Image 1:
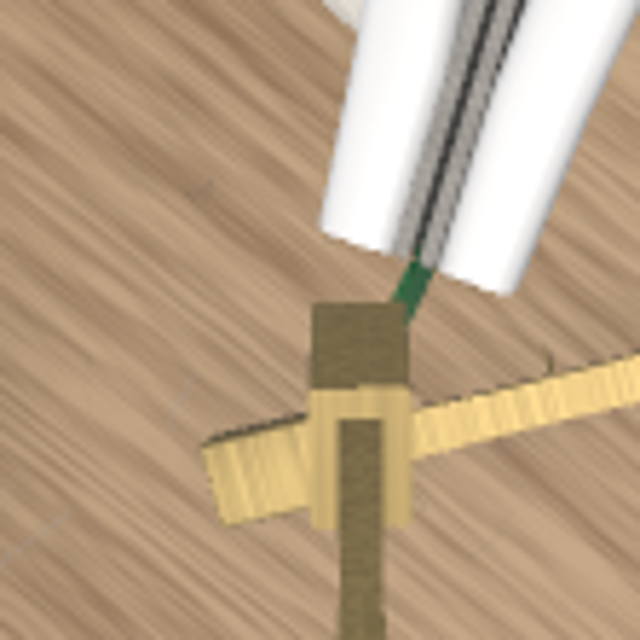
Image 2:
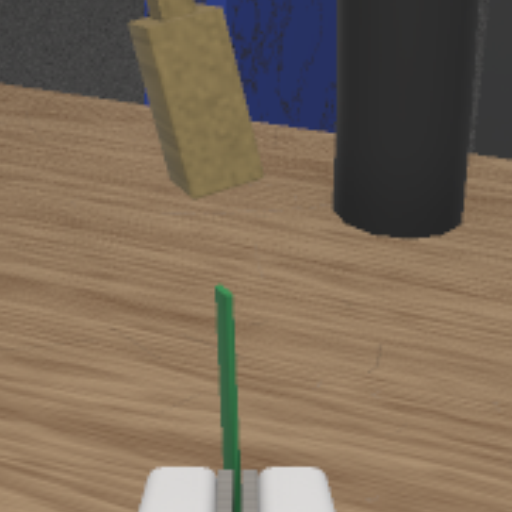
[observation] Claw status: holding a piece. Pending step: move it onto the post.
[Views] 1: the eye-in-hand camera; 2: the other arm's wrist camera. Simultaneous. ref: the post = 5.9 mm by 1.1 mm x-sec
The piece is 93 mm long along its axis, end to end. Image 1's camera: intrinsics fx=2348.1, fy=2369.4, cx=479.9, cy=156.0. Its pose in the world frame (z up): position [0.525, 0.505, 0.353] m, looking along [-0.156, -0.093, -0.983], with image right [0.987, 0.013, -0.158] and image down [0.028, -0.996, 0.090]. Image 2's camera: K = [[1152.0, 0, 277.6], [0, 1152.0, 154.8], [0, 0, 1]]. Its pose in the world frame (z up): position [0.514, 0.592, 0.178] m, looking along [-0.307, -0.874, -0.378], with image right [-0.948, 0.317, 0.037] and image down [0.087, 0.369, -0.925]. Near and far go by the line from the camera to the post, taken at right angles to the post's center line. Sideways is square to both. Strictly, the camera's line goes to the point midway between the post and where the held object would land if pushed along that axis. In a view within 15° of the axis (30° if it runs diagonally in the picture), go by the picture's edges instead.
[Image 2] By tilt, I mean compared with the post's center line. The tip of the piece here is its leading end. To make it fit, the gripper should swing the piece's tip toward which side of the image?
Left

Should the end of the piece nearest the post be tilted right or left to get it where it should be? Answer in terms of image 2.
left

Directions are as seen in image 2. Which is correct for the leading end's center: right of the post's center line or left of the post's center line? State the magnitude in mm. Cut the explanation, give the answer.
Left, 0.4 mm

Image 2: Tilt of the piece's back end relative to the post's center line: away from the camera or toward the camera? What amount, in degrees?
Toward, 3 degrees

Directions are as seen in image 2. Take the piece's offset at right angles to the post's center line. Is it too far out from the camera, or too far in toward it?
Too far in toward the camera, 8.0 mm.

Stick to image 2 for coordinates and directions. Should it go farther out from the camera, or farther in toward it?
Farther out from the camera, 8.0 mm.
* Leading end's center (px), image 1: (359, 365)
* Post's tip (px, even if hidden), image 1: (372, 367)
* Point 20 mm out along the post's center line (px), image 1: (333, 444)
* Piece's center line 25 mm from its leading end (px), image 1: (360, 474)
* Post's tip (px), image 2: (223, 290)
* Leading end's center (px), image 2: (216, 179)
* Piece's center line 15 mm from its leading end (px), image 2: (186, 67)
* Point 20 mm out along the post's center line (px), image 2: (217, 148)
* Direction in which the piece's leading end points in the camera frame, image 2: [0.23, 0.95, 0.22]
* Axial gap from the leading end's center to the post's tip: 17.3 mm
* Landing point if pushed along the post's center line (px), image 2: (221, 307)
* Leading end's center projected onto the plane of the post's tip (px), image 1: (391, 303)
